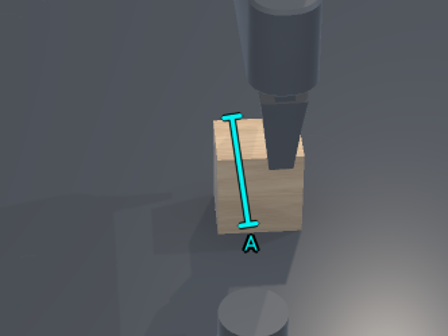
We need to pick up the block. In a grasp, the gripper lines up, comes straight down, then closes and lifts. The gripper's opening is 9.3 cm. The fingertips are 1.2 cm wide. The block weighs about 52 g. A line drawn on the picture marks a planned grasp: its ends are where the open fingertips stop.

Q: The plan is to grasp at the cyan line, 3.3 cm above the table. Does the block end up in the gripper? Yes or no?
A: Yes
